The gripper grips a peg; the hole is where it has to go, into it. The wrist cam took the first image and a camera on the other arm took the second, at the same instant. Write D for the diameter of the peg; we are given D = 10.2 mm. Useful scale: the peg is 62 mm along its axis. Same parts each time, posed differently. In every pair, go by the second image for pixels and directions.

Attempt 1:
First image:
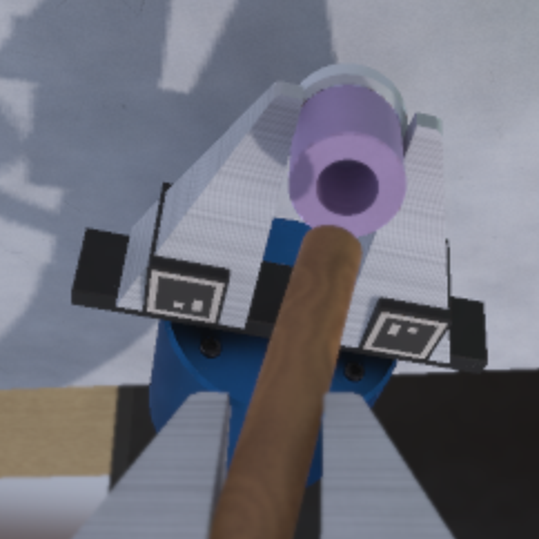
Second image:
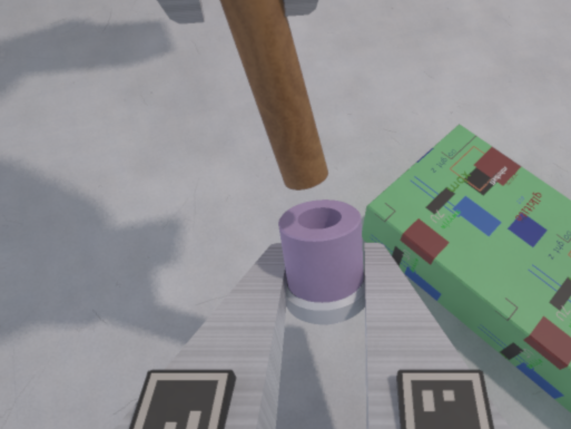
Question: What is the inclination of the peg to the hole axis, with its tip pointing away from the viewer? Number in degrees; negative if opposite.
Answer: 7
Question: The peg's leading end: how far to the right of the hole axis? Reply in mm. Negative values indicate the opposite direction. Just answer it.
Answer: -2.1
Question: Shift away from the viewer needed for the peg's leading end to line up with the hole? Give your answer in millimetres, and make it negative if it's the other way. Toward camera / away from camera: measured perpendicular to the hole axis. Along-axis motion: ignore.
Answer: 4.3
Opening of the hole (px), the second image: (319, 217)
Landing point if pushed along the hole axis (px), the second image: (312, 227)

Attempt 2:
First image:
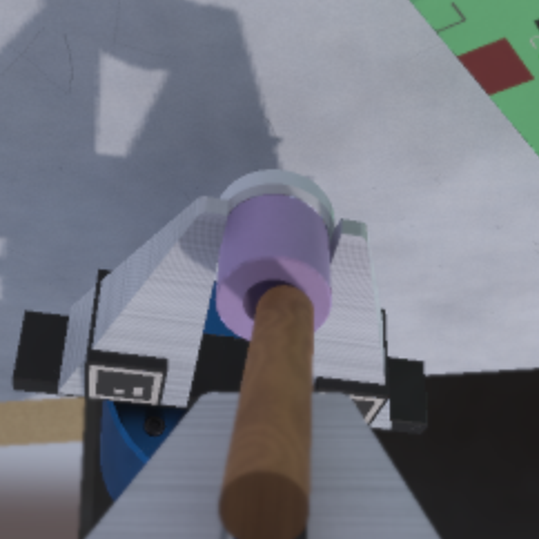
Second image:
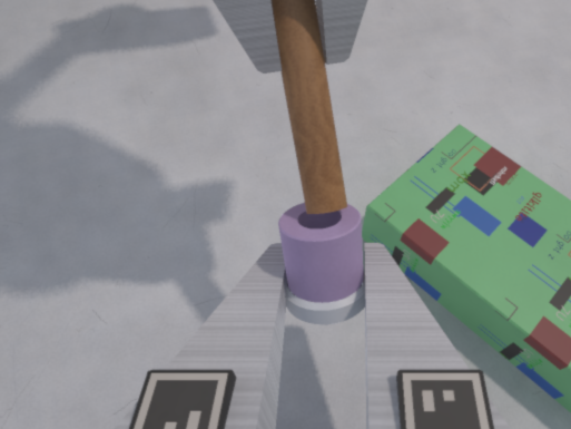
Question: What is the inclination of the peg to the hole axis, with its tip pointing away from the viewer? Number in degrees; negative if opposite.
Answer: -20
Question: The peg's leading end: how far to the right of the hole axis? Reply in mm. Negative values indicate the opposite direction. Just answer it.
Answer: 2.0
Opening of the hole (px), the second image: (319, 217)
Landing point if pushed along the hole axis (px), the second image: (327, 217)

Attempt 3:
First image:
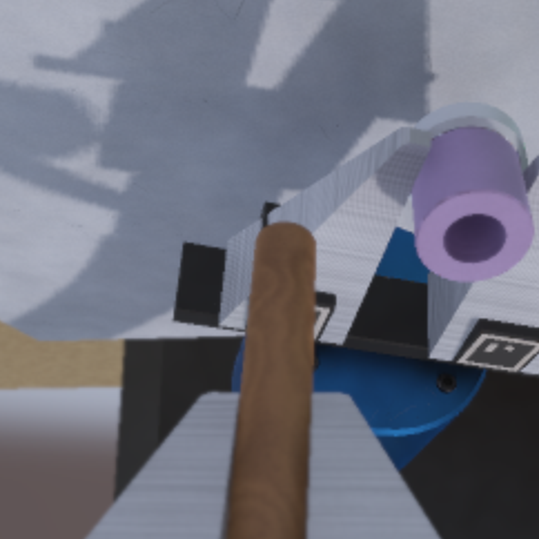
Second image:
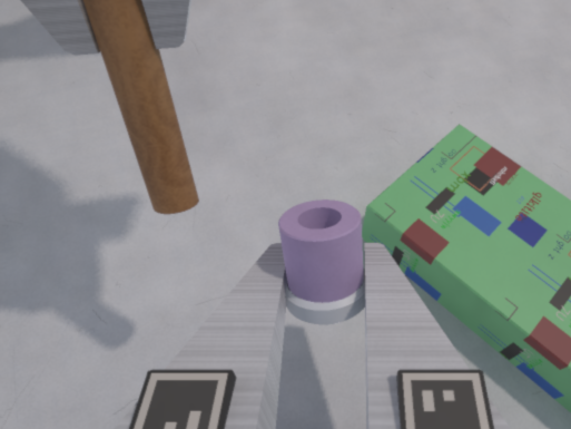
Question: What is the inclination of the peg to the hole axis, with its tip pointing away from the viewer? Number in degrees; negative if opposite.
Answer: 0
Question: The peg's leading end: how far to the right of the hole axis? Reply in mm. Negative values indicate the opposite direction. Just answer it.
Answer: -32.1
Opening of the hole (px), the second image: (319, 217)
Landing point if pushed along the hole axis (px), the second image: (184, 230)
